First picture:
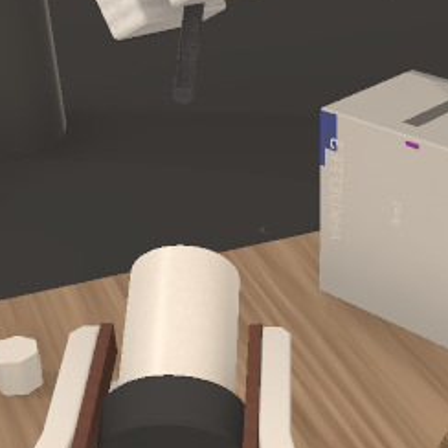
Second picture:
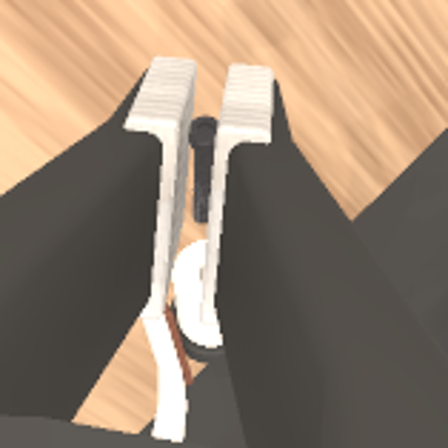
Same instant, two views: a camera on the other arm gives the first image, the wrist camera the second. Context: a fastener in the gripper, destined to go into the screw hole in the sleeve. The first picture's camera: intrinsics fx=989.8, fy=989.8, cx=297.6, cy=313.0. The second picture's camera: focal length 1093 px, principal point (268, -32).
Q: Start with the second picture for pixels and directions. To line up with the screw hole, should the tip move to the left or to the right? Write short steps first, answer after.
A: Tip at (202, 216), screw hole at (209, 273)
Gap along the axis ≈ 29.0 mm
Pushed straight in, it lands at (206, 289)
Its miss has a component of 4.4 px to the left
Scale that way ≈ 5.63 px/mm
Offset = 4.4 / 5.63 = 0.8 mm
Final answer: right
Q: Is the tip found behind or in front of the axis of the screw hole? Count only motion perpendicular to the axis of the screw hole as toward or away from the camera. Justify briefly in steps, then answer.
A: The second picture: tip at (202, 216), screw hole at (209, 273)
The first picture: tip at (182, 96), screw hole at (185, 278)
Let g be the gap along the axis, d the offset away from the second picture's camera, and s the offset to the right in the second picture
s ≈ -0.8 mm
In the second picture it looks 8.7 mm out along the axis: 0.39 g + 0.92 d = 8.7
In the first picture it looks 24.8 mm out along the axis: 0.82 g - 0.48 d + 0.32 s = 24.8
Solving: g = 28.9 mm, d = -2.8 mm
Final answer: in front
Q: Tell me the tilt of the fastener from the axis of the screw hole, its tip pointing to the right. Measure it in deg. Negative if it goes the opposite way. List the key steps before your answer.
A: Tip at (202, 216)
20 mm back along its center line: (204, 153)
If it were straight, that would be at (198, 153)
The difference has a component of 5.9 px to the right
At about 7.05 px/mm, that's 5.9 / 7.05 = 0.8 mm
Its rear end leans asin(0.8 / 20) = 2° that way, so its tip points to the left
Final answer: -2
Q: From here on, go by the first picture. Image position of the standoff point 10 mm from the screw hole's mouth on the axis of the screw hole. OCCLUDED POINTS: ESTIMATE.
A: (190, 215)
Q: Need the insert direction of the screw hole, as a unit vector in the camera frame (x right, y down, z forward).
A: [0.00, 0.83, -0.55]
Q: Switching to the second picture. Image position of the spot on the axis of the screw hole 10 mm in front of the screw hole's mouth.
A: (208, 249)
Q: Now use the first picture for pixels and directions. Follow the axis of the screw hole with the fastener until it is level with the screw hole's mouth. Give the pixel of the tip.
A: (167, 267)
